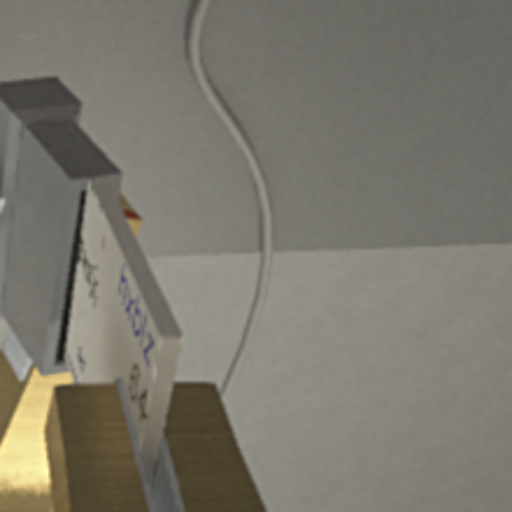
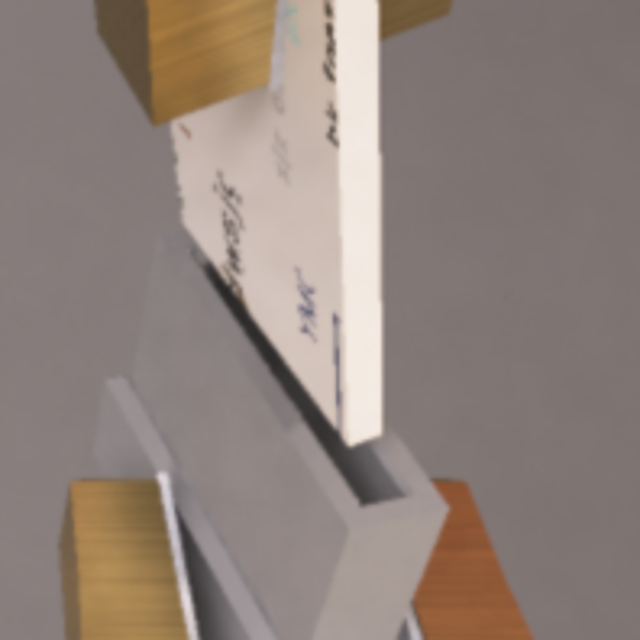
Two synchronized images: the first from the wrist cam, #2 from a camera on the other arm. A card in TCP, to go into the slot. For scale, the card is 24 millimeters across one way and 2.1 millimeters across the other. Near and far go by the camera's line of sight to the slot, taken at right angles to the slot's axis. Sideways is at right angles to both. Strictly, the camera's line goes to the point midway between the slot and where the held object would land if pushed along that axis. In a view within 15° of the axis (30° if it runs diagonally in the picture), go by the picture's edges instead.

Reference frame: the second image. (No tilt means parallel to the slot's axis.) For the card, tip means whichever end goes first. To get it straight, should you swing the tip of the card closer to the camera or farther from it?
closer
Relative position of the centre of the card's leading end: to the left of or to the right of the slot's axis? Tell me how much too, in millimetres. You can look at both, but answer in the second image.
2 mm left
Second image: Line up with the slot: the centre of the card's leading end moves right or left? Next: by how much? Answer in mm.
2 mm right
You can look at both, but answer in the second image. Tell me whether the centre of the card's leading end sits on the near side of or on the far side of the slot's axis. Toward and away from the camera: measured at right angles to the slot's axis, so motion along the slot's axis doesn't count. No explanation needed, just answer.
far side
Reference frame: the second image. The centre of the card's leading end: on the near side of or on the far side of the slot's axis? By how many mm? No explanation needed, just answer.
2 mm to the far side
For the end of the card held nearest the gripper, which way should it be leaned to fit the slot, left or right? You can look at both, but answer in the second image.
right
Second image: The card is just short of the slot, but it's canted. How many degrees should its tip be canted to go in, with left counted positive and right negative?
+13°
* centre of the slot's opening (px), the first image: (79, 281)
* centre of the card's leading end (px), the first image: (84, 272)
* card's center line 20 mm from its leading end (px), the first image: (123, 369)
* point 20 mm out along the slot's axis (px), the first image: (157, 382)
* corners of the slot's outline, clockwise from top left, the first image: (83, 192), (106, 189), (76, 360), (56, 363)
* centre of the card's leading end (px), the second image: (274, 321)
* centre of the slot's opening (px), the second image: (290, 359)
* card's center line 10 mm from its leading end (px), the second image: (265, 200)
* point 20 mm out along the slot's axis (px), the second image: (363, 92)
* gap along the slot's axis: 1 mm
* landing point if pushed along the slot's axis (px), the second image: (270, 337)
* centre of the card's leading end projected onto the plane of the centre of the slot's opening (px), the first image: (79, 265)
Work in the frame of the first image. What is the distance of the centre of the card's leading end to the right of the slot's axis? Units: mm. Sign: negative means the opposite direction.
+1
